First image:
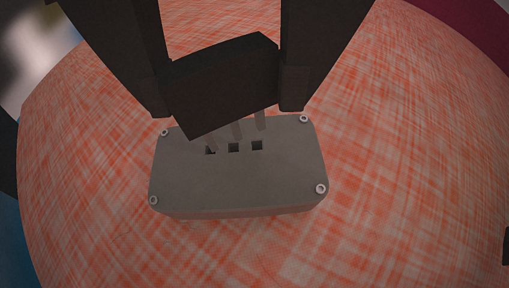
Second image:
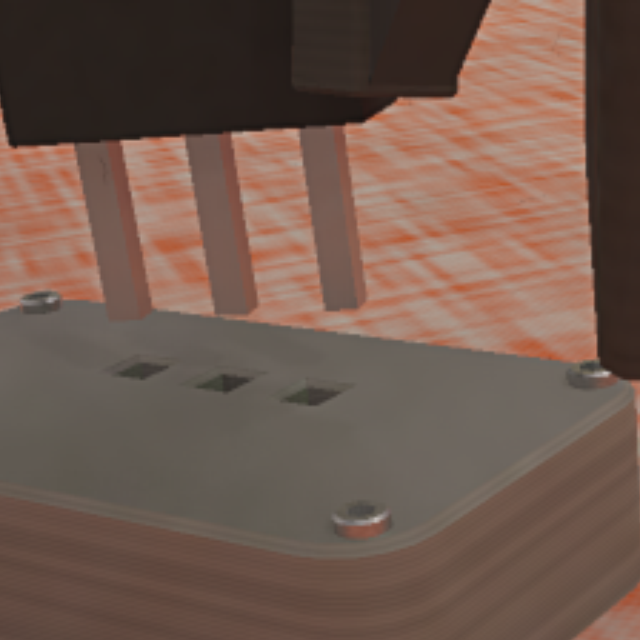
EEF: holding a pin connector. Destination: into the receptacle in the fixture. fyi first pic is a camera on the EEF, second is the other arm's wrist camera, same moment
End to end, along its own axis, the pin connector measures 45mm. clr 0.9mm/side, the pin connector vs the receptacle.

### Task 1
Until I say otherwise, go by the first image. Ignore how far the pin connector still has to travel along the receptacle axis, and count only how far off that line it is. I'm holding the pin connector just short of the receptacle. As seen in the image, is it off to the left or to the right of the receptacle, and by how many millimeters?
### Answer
To the right, 3.5 mm
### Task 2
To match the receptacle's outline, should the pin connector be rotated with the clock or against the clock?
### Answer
with
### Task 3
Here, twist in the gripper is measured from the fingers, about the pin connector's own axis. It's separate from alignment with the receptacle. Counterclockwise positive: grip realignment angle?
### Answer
-24°
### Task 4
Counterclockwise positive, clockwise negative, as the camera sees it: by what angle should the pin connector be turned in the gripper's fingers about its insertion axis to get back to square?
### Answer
-24°
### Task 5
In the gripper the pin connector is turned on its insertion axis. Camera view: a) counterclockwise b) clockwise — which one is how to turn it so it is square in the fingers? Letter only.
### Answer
b
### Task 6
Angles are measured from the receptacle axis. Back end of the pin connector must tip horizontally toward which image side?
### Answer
Right
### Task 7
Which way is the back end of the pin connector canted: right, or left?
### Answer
It's canted left.
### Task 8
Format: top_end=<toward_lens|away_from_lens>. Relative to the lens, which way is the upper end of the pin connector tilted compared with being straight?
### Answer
top_end=away_from_lens
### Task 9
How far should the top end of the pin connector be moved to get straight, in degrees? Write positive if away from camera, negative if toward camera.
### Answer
-2°
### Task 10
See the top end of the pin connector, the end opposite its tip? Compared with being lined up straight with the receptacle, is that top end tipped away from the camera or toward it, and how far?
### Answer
Away from the camera, 2 degrees.
